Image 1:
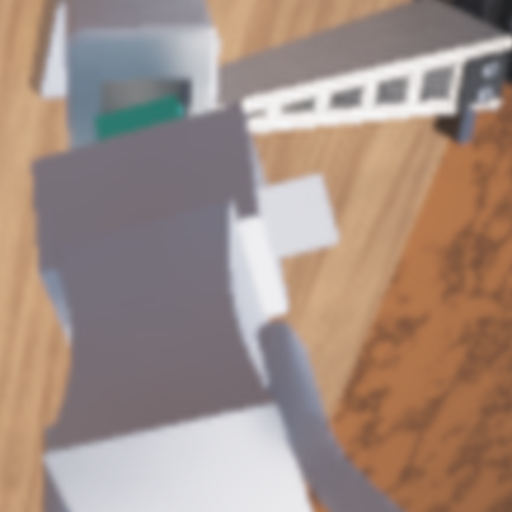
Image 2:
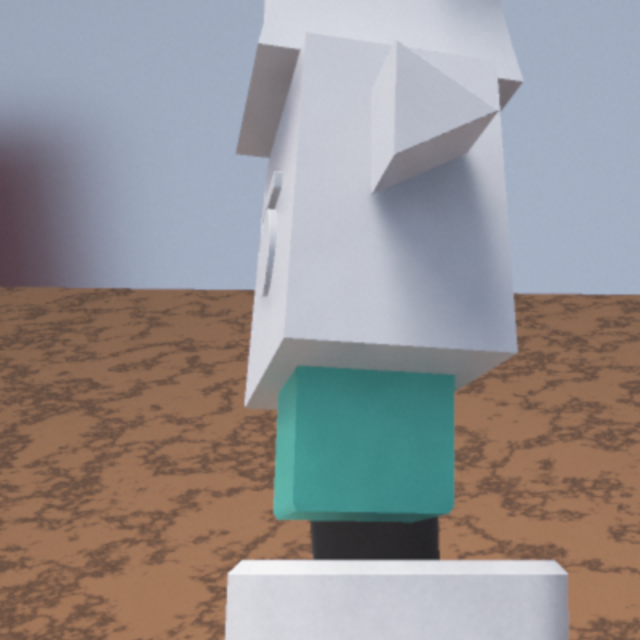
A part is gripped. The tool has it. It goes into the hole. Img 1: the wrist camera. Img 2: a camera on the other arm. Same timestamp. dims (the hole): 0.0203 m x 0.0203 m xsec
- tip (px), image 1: (146, 137)
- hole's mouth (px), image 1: (146, 118)
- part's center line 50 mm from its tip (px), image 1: (163, 286)
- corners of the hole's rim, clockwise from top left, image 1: (100, 80), (192, 77), (189, 154), (102, 157)
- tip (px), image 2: (359, 516)
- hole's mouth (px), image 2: (373, 560)
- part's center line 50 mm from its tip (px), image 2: (367, 130)
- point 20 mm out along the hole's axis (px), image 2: (376, 394)
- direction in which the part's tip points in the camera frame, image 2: [0.00, 0.98, -0.22]
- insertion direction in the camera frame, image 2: [0.00, 0.98, -0.20]
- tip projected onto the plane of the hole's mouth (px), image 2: (358, 560)
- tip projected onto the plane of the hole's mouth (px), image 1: (145, 125)

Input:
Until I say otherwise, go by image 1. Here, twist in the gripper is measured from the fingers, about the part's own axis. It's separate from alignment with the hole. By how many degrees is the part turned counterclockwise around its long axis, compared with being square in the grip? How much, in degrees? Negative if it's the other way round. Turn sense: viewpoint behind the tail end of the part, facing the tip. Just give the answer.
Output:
-15

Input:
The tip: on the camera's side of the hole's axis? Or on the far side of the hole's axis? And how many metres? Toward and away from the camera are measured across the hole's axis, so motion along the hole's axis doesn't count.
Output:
far side, 0.002 m

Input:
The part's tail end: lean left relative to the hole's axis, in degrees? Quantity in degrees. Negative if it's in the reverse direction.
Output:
1

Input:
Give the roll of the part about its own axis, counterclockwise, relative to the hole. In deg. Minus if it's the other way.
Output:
17

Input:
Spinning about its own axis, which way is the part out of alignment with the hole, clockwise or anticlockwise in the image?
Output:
It's out anticlockwise.

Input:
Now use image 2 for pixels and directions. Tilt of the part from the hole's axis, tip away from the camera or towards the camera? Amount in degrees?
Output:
towards, 1°

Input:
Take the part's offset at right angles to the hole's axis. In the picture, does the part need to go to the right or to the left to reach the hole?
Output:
It needs to go to the right.

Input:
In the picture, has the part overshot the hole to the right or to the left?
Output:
It has overshot to the left.
